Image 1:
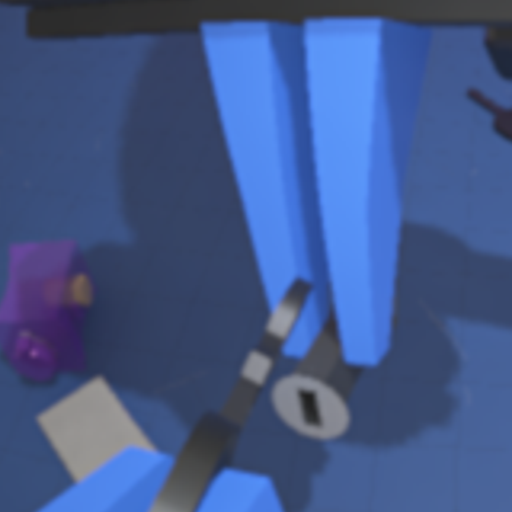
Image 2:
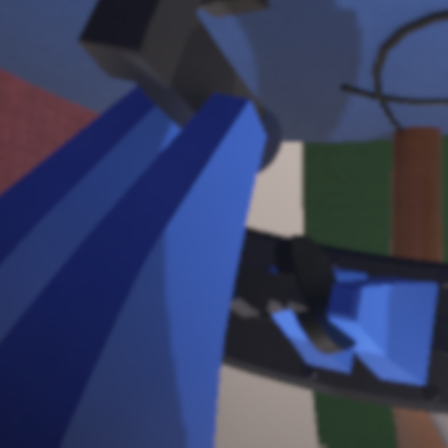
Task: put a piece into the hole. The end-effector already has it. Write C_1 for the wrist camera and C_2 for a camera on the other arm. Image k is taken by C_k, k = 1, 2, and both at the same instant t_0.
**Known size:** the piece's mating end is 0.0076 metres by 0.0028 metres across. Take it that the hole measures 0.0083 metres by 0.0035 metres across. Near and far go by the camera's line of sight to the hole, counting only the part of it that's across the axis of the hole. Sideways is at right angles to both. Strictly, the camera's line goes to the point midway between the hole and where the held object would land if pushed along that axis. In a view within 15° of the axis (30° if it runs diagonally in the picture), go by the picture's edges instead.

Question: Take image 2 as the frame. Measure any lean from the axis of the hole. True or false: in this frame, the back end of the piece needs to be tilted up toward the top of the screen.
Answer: False
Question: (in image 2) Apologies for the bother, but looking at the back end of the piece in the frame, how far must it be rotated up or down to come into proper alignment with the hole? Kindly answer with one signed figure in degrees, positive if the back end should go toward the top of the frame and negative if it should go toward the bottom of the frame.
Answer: -10°
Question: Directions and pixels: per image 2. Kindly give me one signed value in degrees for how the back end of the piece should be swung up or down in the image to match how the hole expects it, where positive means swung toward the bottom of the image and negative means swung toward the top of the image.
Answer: +10°
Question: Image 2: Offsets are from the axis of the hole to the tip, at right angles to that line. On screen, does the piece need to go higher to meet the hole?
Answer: Yes
